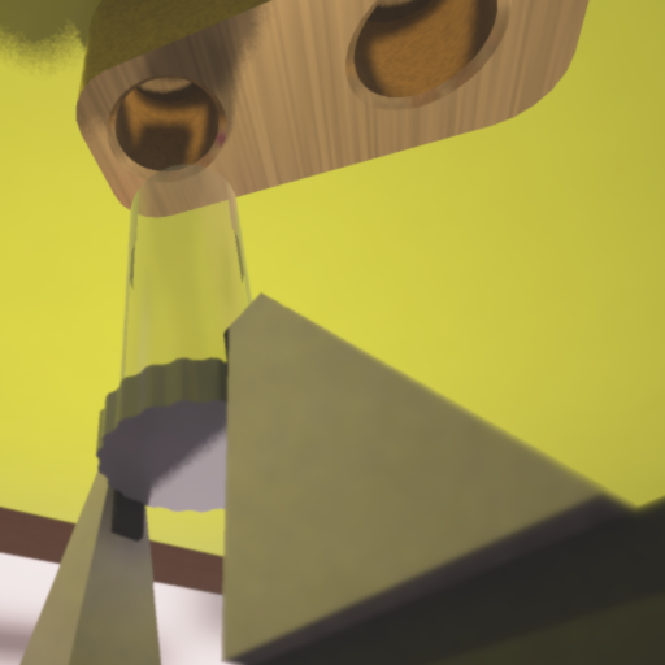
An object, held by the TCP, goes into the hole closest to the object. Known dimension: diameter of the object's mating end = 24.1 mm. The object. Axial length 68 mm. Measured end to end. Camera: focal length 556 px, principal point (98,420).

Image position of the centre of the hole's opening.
(166,133)

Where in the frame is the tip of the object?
(183,213)

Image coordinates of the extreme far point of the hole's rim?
(164,176)

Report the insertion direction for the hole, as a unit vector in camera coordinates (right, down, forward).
[0.09, -0.90, 0.42]

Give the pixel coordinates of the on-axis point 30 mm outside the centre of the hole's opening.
(160,225)

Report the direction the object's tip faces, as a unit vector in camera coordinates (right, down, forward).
[0.07, -0.79, 0.62]

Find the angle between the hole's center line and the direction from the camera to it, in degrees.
37.3

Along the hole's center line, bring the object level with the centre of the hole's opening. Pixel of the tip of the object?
(185,138)

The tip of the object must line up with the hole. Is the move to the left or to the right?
left

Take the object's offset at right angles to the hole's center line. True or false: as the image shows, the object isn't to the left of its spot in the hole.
True

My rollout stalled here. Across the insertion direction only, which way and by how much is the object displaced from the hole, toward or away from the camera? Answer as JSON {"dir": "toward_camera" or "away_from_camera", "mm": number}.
{"dir": "away_from_camera", "mm": 1.4}

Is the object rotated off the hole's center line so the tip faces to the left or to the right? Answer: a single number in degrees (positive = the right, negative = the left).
-2.3

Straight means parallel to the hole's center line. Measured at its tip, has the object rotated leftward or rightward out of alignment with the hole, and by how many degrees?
Leftward, 2.3°

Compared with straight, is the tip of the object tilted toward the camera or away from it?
The tip is tilted 12.7° away from the camera.
